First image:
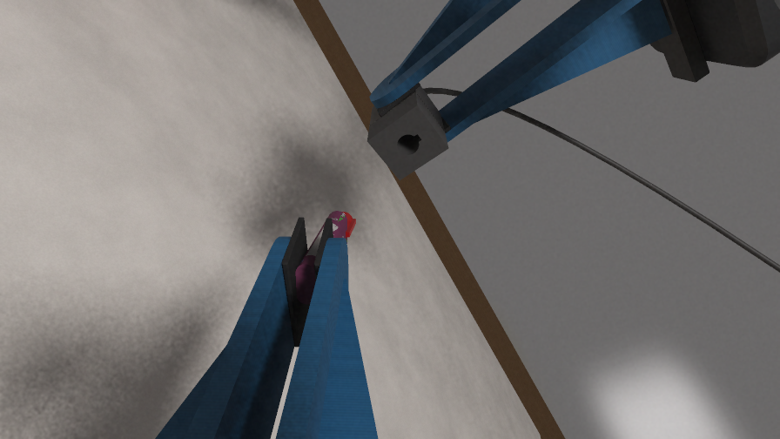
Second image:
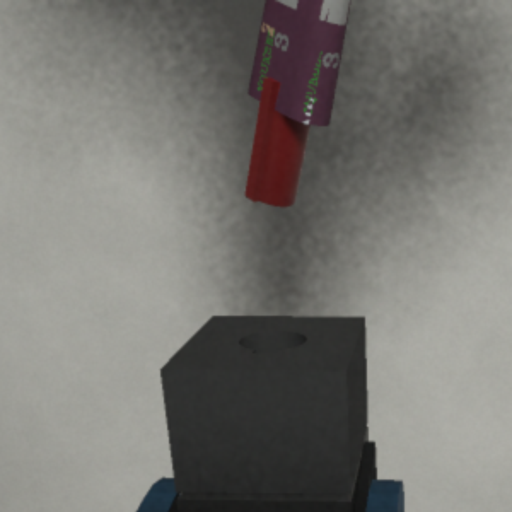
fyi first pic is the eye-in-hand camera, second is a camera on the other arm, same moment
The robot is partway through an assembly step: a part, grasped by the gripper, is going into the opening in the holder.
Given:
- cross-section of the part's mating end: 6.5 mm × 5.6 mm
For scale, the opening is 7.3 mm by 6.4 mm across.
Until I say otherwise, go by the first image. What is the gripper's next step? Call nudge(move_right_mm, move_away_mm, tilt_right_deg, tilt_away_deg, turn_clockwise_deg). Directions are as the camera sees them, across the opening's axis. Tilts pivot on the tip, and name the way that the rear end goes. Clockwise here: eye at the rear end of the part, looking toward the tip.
nudge(16.9, -22.2, 4, 18, -38)
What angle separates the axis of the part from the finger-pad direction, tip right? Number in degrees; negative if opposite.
2
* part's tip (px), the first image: [343, 220]
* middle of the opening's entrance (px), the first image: [408, 144]
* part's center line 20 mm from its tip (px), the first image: [331, 241]
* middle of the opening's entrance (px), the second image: [273, 340]
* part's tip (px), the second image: [272, 198]
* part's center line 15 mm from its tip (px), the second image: [295, 71]
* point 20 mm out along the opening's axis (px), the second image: [257, 118]
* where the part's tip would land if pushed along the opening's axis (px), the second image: [277, 277]
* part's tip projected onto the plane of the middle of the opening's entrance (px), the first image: [347, 203]
